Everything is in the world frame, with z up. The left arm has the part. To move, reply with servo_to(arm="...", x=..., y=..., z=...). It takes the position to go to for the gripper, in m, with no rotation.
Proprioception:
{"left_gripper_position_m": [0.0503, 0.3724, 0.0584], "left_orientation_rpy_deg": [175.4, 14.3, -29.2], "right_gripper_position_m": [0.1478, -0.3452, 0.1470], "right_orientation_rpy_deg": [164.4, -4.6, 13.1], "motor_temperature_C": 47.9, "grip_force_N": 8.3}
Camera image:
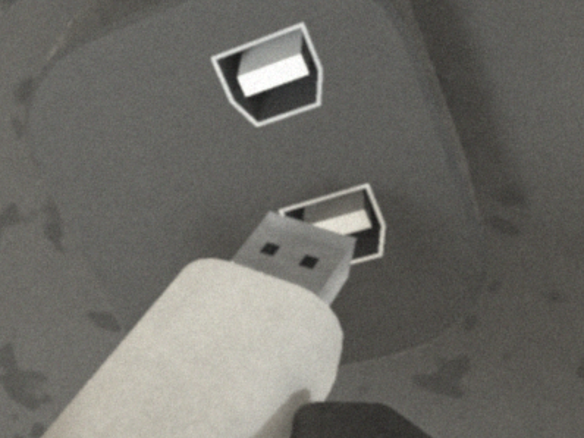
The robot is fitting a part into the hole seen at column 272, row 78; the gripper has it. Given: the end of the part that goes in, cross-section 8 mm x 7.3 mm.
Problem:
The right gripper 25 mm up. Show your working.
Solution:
Now at [0.1478, -0.3452, 0.1470]
Move by [0.0000, 0.0000, 0.0250]
x: 0.1478 + 0.0000 = 0.1478
y: -0.3452 + 0.0000 = -0.3452
z: 0.1470 + 0.0250 = 0.1720
Final answer: servo_to(arm="right", x=0.1478, y=-0.3452, z=0.1720)
